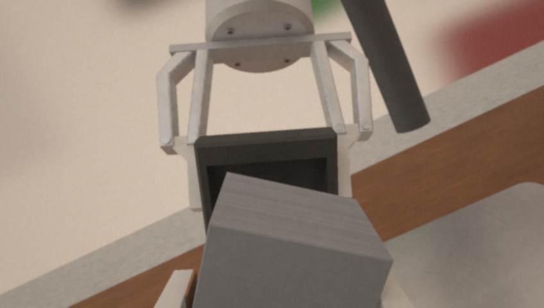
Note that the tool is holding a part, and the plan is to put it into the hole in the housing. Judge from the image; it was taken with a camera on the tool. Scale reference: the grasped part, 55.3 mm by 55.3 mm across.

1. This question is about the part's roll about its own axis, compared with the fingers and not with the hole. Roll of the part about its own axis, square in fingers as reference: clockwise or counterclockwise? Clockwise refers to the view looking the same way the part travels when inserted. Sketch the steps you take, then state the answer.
Across its leading end, its midline runs from (215, 230) to (337, 255)
Square in the fingers, that would run from (214, 246) to (340, 240)
So it's rolled about 16° clockwise
So: Clockwise
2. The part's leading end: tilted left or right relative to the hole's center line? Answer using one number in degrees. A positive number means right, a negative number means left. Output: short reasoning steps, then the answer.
Leading end at (277, 243)
30 mm back along its center line: (279, 287)
If it were straight, that would be at (279, 287)
The difference has a component of 0.1 px right
At about 2.82 px/mm, that's 0.1 / 2.82 = 0.0 mm
Its rear end leans asin(0.0 / 30) = 0° that way
So: 0
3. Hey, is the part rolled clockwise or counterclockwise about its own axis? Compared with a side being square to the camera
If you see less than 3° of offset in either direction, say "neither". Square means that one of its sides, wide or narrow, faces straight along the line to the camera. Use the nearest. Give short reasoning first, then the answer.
Across its leading end, its midline runs from (215, 230) to (337, 255)
Square to the camera, that would run from (214, 246) to (340, 239)
So it's rolled about 16° clockwise
So: Clockwise
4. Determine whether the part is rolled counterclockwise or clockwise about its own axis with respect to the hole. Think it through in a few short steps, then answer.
Across its leading end, its midline runs from (215, 230) to (337, 255)
Matched to the hole, that would run from (214, 247) to (340, 238)
So it's rolled about 17° clockwise
So: Clockwise
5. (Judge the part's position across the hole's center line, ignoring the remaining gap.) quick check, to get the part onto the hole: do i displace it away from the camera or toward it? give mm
toward the camera, 1.2 mm
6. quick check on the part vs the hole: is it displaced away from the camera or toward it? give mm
away from the camera, 1.2 mm
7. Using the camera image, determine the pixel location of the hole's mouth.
(270, 216)
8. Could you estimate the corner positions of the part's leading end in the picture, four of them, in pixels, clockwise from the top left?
(227, 171), (355, 198), (321, 306), (203, 284)
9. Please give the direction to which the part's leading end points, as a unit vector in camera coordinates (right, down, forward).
[-0.01, -0.27, 0.96]
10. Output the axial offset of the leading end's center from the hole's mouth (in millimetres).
23.7 mm
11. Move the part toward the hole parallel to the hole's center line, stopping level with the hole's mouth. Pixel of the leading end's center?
(276, 218)
